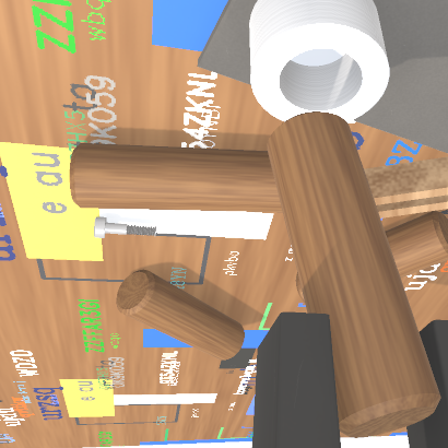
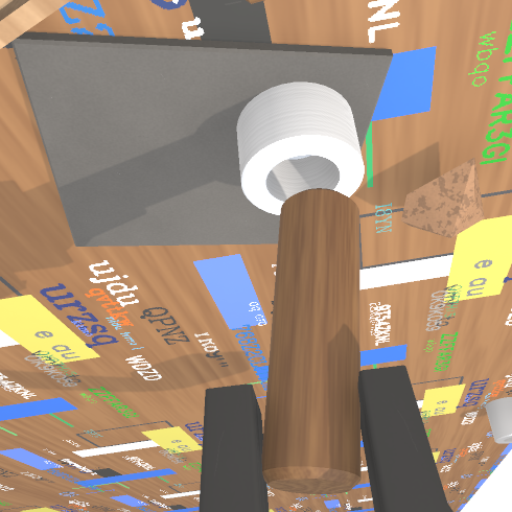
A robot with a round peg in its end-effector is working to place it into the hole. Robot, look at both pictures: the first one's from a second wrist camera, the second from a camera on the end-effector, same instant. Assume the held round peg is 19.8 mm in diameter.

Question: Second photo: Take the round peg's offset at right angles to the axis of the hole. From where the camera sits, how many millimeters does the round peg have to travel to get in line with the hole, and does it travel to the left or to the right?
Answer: 3.2 mm, to the left
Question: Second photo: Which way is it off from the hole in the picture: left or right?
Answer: Right
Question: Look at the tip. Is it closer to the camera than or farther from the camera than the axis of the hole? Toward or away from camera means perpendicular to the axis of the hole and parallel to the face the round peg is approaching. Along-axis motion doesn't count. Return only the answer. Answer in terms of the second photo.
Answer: closer
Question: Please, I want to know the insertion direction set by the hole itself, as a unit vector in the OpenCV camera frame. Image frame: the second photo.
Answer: [-0.11, -0.86, 0.49]
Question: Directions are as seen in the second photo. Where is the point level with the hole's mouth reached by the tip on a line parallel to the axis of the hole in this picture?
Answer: [313, 167]
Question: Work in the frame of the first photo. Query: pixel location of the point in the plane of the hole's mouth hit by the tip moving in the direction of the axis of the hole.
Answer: [303, 93]
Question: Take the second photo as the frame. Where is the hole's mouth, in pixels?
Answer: [303, 180]
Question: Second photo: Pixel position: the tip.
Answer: [320, 208]
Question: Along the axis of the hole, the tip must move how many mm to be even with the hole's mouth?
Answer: 13.7 mm
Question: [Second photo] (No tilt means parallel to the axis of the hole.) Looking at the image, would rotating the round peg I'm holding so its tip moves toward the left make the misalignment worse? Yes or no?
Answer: No
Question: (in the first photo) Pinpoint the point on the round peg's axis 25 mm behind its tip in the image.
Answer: [333, 225]
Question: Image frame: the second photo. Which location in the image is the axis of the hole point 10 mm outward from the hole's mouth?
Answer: [307, 210]
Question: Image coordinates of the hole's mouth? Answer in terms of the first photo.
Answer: [321, 81]
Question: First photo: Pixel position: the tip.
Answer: [307, 135]
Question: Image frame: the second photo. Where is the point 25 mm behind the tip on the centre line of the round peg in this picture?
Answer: [316, 296]
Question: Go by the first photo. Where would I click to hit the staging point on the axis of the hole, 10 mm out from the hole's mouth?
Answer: [324, 111]
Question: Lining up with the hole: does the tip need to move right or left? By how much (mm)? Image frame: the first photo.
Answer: 4.5 mm right
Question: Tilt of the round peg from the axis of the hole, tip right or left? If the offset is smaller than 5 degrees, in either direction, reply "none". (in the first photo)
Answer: left
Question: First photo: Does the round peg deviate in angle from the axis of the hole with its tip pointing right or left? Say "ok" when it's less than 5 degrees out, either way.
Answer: left
